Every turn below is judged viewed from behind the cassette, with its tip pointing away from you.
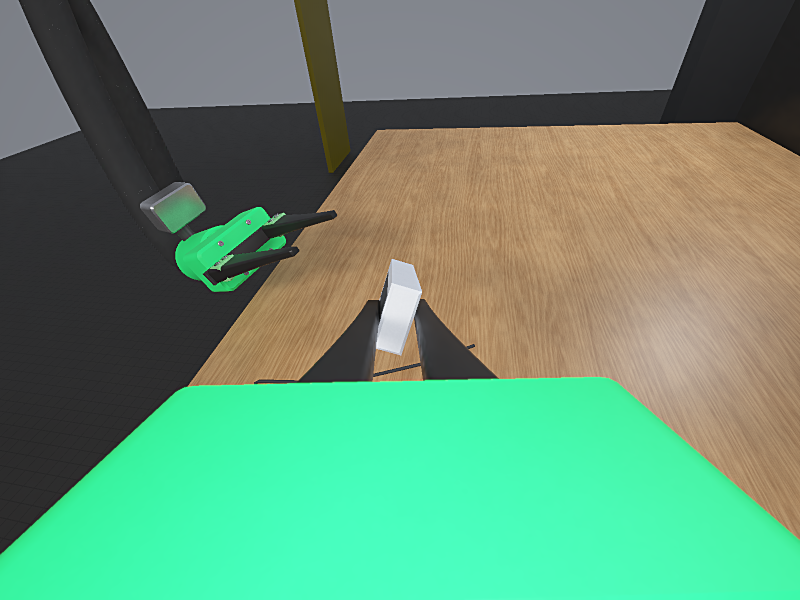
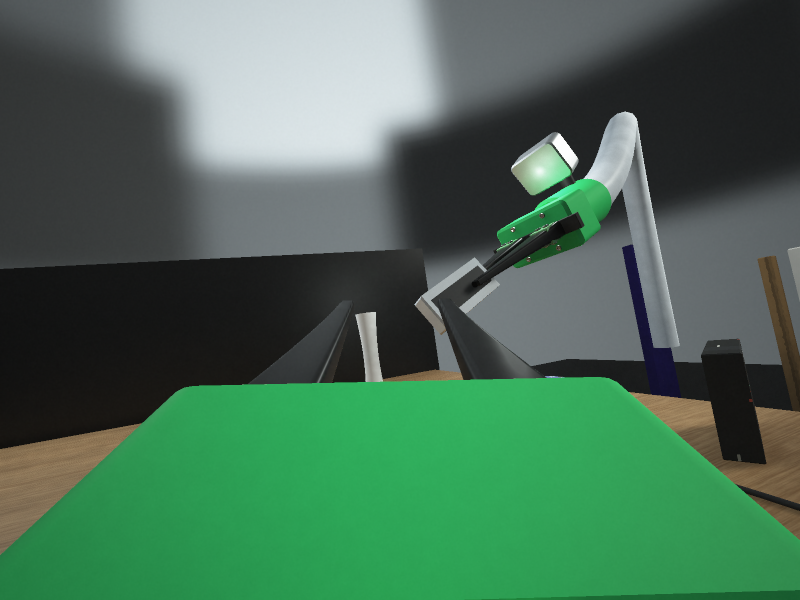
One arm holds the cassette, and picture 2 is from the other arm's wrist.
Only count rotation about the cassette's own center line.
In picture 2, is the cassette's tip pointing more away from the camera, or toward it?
Toward

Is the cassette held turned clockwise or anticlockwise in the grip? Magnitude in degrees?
Clockwise, 18°
